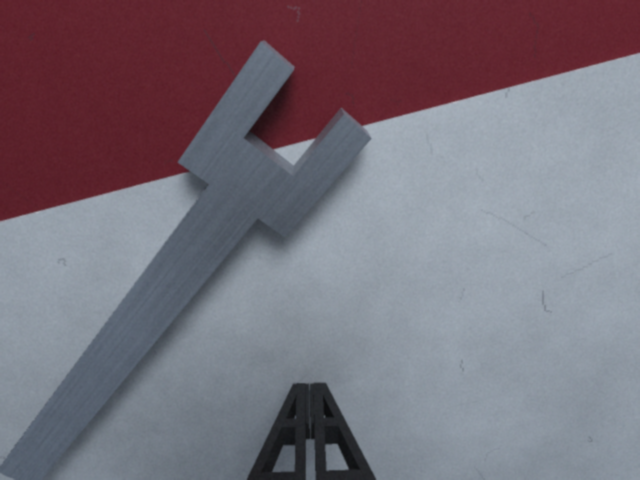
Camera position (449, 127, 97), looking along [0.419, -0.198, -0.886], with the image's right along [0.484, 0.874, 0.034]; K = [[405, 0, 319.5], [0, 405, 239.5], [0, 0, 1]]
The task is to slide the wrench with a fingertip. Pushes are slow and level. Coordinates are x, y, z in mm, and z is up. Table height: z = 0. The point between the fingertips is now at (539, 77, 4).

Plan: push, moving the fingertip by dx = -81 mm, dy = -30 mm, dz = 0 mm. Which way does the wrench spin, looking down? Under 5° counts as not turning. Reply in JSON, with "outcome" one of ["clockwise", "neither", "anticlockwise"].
{"outcome": "anticlockwise"}

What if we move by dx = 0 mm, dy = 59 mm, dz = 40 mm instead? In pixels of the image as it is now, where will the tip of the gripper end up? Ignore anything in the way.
(565, 440)

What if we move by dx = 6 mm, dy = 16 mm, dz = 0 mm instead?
(361, 385)

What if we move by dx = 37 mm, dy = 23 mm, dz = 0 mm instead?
(419, 433)

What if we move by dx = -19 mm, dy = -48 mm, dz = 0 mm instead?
(151, 409)
